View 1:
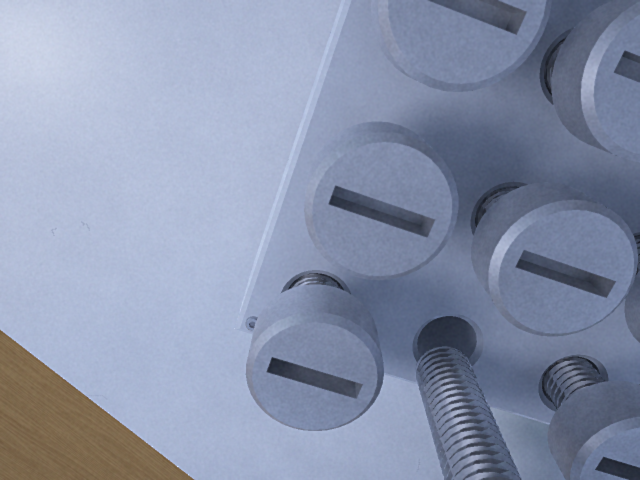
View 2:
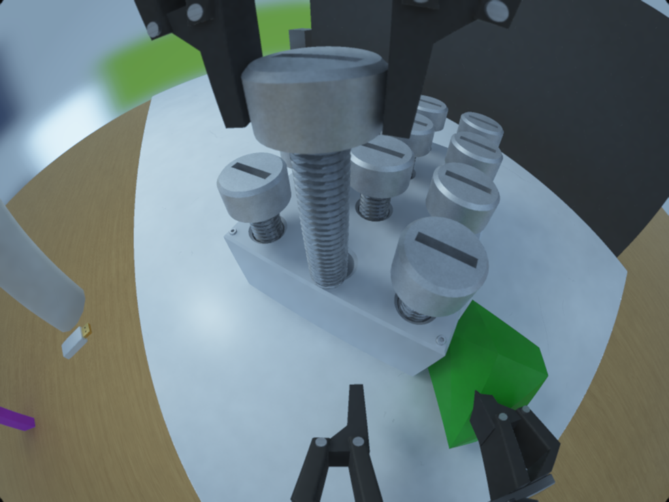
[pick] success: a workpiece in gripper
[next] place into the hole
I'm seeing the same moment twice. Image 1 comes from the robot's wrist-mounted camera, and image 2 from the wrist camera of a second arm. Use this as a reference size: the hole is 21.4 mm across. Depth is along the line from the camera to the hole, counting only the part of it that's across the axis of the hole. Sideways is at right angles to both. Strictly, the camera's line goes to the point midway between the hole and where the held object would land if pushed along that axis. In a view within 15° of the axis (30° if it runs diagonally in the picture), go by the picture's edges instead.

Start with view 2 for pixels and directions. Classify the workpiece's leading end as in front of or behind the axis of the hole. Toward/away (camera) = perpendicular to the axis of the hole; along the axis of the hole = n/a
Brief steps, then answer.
View 2: tip at x=328, y=273, hole at x=335, y=261
View 1: tip at x=441, y=368, hole at x=448, y=345
Let g be the gap along the axis, d the offset away from view 2's camera, and s the offset to the right in view 2
s ≈ -3.9 mm
In view 2 it looks -6.1 mm out along the axis: 0.56 g + 0.83 d + 0.02 s = -6.1
In view 1 it looks 6.7 mm out along the axis: 0.54 g - 0.83 d + 0.14 s = 6.7
Solving: g = 1.1 mm, d = -8.0 mm
So: in front
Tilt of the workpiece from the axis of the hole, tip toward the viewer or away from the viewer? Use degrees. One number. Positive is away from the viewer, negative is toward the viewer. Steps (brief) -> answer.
If it were straight, the workpiece would be seen about 32° from end-on
It's seen about 31° from end-on
Its rear end leans 32 - 31 = 1° toward the viewer, so its tip points away from the viewer
So: 1
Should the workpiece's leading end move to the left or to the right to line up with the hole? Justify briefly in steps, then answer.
Tip at x=328, y=273, hole at x=335, y=261
Gap along the axis ≈ 1.1 mm
Pushed straight in, it lands at x=328, y=274
Its miss has a component of 7.1 px to the left
Scale that way ≈ 1.83 px/mm
Offset = 7.1 / 1.83 = 3.9 mm
So: right
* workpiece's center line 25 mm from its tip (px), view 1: x=457, y=412
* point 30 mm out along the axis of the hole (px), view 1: x=469, y=395
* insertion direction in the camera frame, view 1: [0.00, -0.34, 0.94]
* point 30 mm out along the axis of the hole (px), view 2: x=334, y=225
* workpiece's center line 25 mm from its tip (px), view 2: x=326, y=244
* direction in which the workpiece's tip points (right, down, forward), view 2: [0.02, 0.59, 0.81]
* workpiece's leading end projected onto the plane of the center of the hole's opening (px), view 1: x=441, y=366
